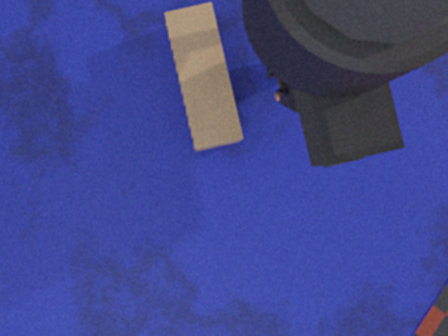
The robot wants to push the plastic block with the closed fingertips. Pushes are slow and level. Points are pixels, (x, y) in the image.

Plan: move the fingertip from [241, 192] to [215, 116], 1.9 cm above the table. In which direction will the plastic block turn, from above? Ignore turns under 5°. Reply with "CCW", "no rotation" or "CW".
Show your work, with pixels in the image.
In the image, it goes mostly up.
The center of mass is at [203, 79].
The push's line passes through the center of mass.
Pushing up, through the center of mass, slides it with almost no turn.
Answer: no rotation
